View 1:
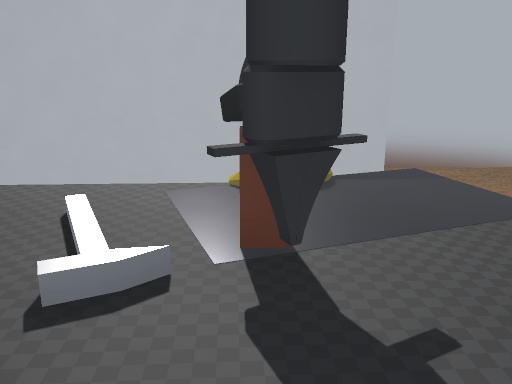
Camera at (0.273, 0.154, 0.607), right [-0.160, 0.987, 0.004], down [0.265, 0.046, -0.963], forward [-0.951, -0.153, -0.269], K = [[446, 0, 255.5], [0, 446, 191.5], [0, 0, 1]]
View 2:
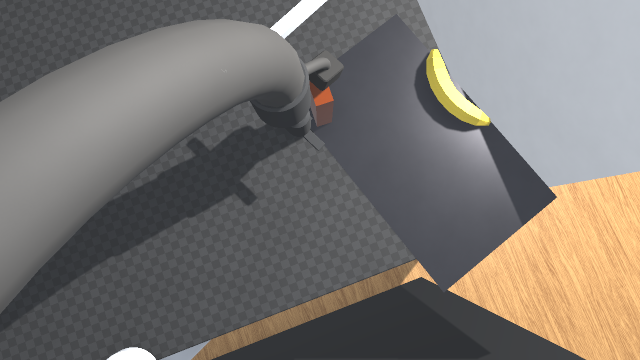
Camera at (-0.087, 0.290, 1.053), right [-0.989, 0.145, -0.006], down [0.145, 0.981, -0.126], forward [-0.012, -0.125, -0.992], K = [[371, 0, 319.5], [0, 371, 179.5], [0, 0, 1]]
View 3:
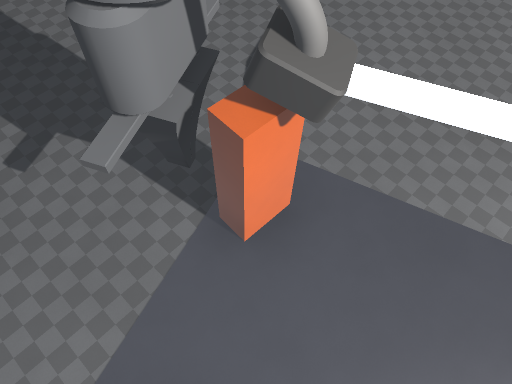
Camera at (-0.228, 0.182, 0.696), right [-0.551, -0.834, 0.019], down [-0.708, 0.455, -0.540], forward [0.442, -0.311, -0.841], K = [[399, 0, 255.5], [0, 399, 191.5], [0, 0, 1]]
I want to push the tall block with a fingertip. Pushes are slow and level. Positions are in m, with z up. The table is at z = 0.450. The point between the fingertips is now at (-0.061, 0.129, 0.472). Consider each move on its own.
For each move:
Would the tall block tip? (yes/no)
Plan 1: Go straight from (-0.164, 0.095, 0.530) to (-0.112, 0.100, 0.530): yes
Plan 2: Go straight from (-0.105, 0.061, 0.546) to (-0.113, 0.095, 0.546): yes
